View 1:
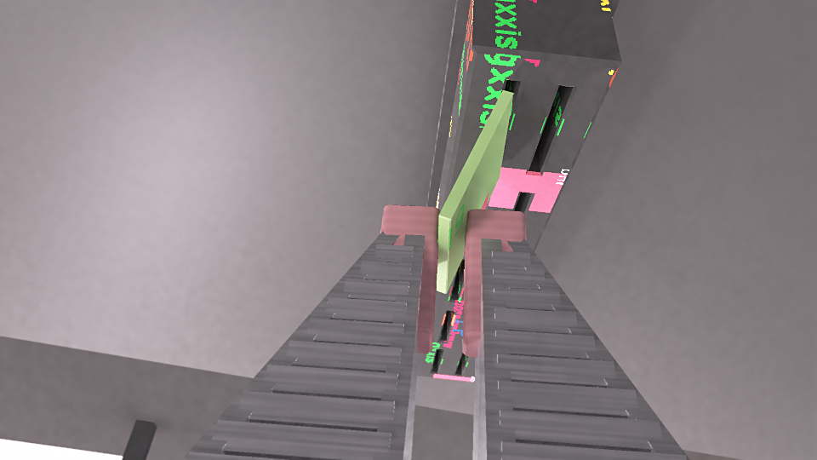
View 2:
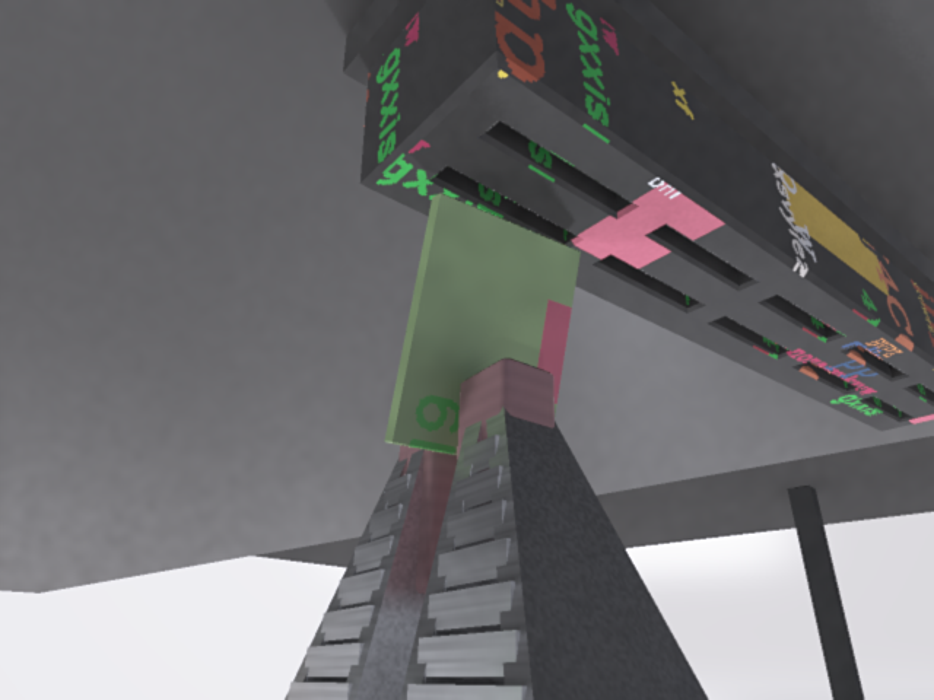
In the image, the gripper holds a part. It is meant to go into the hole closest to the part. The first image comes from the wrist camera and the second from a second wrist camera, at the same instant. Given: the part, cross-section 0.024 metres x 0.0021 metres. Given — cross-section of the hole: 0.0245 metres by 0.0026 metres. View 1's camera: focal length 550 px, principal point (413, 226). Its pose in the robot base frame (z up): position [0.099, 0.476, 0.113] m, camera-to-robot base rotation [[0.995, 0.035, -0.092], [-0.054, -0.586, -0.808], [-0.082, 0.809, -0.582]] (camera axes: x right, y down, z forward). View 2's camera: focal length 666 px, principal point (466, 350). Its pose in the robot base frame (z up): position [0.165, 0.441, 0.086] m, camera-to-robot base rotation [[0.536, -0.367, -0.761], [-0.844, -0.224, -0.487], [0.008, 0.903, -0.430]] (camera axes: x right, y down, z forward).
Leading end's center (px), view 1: (501, 136)
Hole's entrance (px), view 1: (501, 129)
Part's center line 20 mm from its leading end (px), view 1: (466, 208)
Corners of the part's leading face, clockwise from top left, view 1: (503, 89), (513, 92), (499, 176), (490, 174)
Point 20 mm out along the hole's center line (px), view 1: (502, 205)
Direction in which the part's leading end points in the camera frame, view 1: [0.40, -0.75, 0.53]
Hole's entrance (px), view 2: (511, 211)
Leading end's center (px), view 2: (511, 225)
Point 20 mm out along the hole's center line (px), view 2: (517, 341)
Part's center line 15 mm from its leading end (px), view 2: (492, 330)
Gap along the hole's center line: 2.3 mm
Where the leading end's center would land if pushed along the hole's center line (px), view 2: (510, 211)
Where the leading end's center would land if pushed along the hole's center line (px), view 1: (501, 129)
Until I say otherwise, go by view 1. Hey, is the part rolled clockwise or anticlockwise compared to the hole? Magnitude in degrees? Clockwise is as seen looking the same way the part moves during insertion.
5° anticlockwise
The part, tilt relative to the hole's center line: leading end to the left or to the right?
Right
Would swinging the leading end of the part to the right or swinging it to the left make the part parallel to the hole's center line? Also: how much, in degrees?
19° left
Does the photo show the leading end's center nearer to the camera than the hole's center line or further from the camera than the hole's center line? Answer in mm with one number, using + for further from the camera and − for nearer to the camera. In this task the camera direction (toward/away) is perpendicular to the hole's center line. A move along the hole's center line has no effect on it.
-0.2
